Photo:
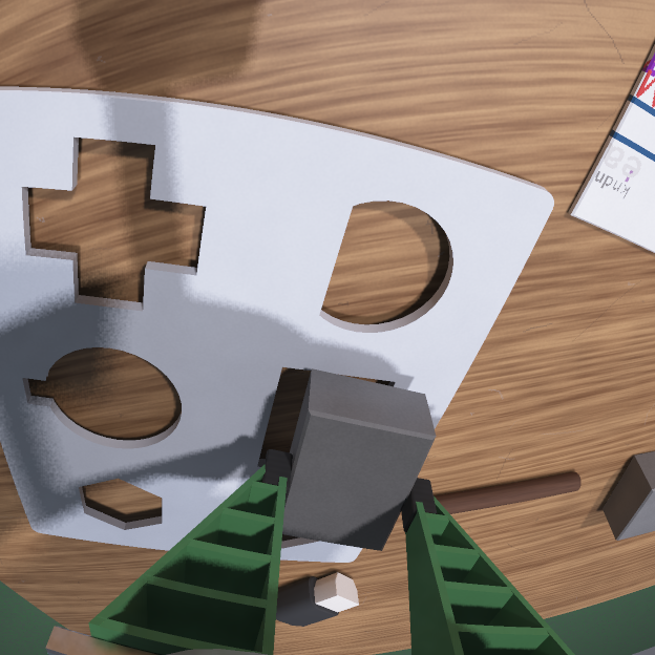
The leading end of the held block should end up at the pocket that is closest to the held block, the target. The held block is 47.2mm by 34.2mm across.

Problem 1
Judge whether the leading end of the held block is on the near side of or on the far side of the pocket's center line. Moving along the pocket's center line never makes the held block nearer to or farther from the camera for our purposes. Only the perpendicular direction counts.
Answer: Near side

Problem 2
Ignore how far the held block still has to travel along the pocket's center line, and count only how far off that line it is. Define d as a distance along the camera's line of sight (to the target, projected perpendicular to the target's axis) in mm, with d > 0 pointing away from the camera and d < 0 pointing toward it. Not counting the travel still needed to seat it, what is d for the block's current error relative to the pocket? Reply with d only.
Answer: -2.6

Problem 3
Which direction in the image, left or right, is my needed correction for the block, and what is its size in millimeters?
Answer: Left, 8.0 mm

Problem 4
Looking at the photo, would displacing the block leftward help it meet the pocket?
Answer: Yes

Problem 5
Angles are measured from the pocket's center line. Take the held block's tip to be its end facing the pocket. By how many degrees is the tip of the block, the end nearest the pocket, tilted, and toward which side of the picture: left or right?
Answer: 4° to the right

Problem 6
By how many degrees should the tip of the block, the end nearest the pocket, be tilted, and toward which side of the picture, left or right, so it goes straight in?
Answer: 4° to the left

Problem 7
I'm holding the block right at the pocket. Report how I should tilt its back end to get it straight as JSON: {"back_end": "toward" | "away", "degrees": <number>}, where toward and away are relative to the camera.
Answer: {"back_end": "away", "degrees": 13}

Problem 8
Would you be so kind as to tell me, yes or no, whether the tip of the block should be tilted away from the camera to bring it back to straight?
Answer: No

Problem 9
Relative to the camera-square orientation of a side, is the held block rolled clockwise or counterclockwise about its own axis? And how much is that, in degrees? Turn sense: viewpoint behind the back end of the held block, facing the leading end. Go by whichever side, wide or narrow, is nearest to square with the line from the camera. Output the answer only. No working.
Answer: Clockwise, 16°

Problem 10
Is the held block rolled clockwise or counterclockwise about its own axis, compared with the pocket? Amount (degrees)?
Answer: 0°

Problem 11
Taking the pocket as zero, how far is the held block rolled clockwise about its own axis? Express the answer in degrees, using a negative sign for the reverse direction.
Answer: 0

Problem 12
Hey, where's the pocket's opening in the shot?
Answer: (321, 427)

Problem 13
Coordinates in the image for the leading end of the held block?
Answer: (348, 442)

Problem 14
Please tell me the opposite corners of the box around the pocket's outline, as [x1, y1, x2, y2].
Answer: [257, 367, 395, 475]

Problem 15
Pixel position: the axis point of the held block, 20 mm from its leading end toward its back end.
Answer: (349, 485)

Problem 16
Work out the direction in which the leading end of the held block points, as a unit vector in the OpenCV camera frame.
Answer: [0.00, -0.52, 0.85]

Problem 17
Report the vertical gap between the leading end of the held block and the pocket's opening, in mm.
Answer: 9.7 mm

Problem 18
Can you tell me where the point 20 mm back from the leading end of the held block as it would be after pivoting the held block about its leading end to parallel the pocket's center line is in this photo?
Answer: (355, 495)

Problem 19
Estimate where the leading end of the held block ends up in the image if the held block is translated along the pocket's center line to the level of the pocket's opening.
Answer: (345, 419)
